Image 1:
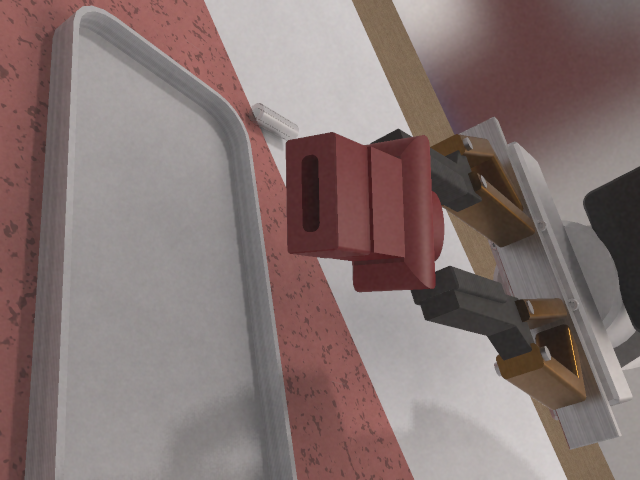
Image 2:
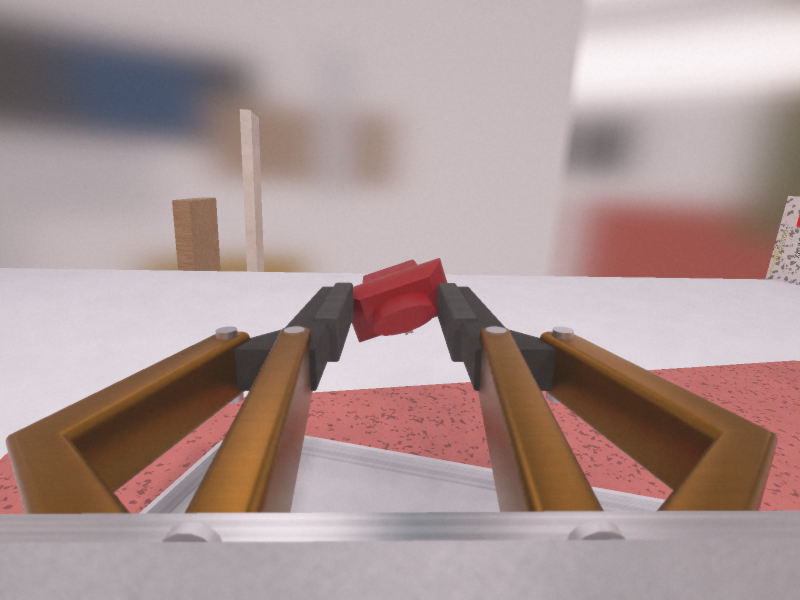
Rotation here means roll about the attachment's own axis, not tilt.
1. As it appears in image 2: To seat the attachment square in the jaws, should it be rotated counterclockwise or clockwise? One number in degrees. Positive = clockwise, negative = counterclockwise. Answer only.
18
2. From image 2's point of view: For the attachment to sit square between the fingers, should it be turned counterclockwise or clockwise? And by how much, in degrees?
Clockwise, 18°
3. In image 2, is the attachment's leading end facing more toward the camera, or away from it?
Away
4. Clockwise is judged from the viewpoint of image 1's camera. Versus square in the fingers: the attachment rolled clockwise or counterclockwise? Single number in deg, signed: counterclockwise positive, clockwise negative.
-18
